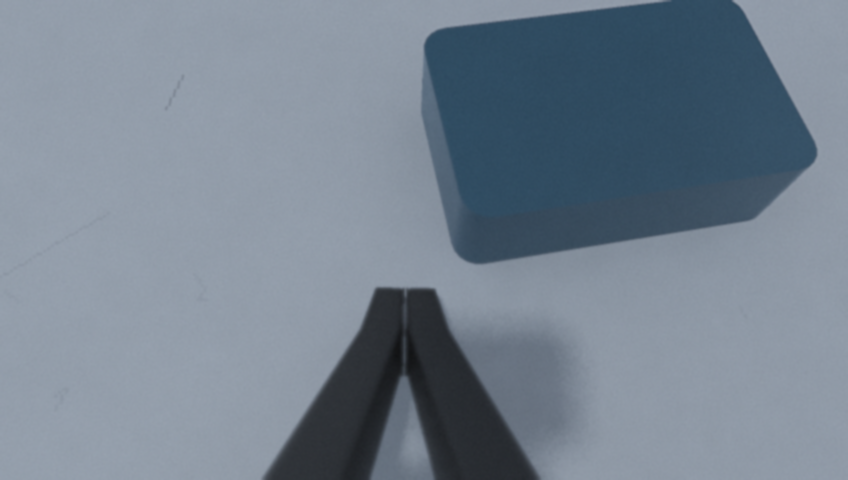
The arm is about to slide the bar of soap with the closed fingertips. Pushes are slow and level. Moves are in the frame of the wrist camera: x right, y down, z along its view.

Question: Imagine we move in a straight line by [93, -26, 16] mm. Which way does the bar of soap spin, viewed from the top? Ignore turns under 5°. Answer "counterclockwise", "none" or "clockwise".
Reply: none

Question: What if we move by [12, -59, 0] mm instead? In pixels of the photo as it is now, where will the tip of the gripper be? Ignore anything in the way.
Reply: [458, 50]
